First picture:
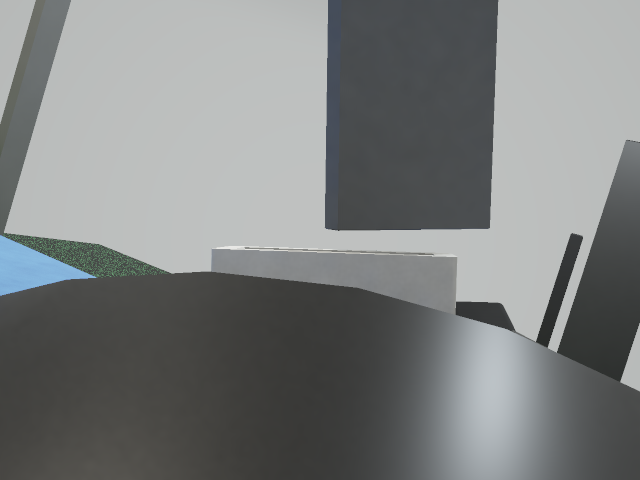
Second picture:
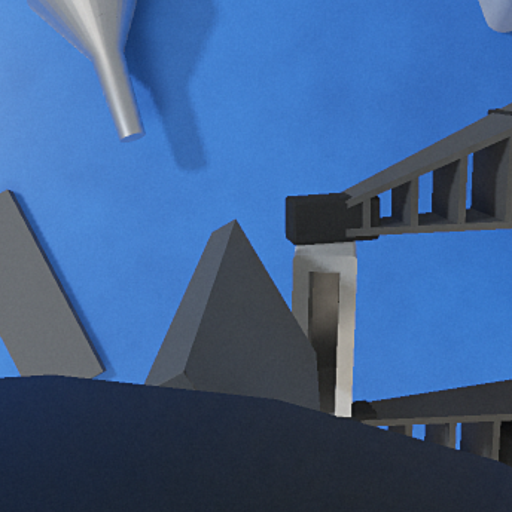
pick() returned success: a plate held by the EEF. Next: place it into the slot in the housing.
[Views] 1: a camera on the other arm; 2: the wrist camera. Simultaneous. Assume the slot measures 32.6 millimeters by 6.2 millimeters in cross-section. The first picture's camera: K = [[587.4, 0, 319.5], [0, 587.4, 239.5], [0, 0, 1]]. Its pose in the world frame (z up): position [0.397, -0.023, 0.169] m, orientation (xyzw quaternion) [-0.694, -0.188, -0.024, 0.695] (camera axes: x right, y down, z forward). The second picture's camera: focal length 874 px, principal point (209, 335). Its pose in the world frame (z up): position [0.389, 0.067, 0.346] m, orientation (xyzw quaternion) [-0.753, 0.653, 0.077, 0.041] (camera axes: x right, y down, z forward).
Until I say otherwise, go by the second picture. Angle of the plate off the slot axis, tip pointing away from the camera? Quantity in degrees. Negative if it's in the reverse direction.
0
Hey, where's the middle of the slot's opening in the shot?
(322, 348)
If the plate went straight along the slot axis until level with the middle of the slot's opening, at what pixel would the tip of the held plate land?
(266, 288)
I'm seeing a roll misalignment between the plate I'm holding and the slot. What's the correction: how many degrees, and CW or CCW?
30° CW
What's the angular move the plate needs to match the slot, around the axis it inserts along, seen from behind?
30 degrees clockwise
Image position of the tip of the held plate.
(264, 293)
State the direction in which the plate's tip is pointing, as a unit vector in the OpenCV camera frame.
[0.09, -0.31, 0.95]
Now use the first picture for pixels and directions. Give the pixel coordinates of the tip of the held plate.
(410, 228)
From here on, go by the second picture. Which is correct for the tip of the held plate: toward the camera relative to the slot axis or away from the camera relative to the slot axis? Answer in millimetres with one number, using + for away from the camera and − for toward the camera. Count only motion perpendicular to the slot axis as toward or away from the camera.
-11
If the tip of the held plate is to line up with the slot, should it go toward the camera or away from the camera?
Away
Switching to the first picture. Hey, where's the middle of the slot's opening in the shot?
(334, 250)
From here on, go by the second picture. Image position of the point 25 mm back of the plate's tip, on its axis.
(260, 331)
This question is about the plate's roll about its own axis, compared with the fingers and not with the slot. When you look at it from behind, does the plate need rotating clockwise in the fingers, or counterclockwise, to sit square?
clockwise
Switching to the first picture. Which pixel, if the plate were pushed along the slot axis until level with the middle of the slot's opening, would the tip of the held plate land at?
(409, 250)
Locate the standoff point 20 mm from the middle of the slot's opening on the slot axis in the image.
(338, 131)
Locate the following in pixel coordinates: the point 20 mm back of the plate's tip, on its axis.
(412, 119)
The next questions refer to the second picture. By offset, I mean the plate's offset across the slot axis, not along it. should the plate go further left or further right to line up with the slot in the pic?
further right
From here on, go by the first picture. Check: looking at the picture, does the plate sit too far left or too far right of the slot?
Too far right
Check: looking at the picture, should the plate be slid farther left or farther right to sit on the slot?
Farther left
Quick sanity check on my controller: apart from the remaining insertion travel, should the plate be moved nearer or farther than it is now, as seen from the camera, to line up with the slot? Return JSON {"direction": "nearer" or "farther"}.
{"direction": "nearer"}
